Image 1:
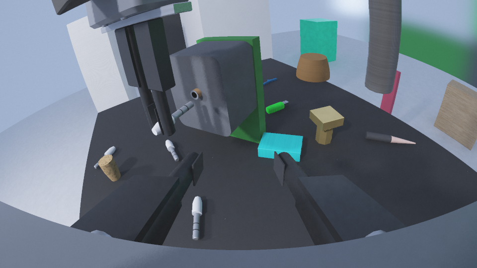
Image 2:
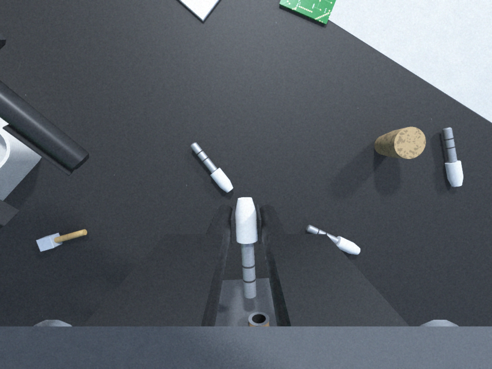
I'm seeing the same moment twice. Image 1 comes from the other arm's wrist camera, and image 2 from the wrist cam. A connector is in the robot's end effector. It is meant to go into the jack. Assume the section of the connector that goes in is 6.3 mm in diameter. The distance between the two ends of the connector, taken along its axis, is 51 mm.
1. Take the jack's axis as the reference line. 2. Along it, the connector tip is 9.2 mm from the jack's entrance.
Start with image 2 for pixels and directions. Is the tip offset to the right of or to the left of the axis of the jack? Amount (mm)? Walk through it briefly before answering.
Tip at x=250, y=296, jack at x=258, y=318
Gap along the axis ≈ 9.2 mm
Pushed straight in, it lands at x=251, y=313
Its miss has a component of 7.4 px left
Scale that way ≈ 1.97 px/mm
Offset = 7.4 / 1.97 = 3.8 mm
Answer: 3.8 mm left
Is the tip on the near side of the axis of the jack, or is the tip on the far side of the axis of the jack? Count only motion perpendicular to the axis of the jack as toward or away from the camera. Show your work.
Image 2: tip at x=250, y=296, jack at x=258, y=318
Image 1: tip at x=192, y=103, jack at x=194, y=95
Let g be the gap along the axis, d the offset away from image 2's camera, and s the offset to the right in image 2
s ≈ -3.8 mm
In image 2 it looks 10.0 mm out along the axis: 0.81 g + 0.59 d + 0.01 s = 10.0
In image 1 it looks 5.8 mm across the axis (down is positive): 0.86 d - 0.51 s = 5.8
Solving: g = 9.1 mm, d = 4.5 mm
Answer: Far side
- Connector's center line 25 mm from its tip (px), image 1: x=174, y=116
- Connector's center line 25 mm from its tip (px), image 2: x=247, y=249
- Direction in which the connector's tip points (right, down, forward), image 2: [0.05, 0.99, 0.12]
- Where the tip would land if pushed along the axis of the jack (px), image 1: x=197, y=99
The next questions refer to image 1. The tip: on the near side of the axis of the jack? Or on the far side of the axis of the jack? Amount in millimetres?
0.8 mm to the near side
